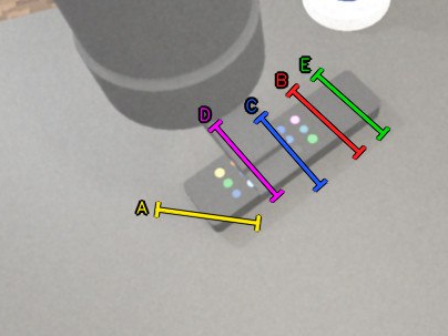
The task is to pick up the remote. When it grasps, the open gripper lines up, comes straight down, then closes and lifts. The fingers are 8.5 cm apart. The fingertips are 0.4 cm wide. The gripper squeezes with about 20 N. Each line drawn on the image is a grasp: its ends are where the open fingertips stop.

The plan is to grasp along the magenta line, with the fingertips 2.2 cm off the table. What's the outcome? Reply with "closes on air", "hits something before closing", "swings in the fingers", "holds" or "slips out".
closes on air
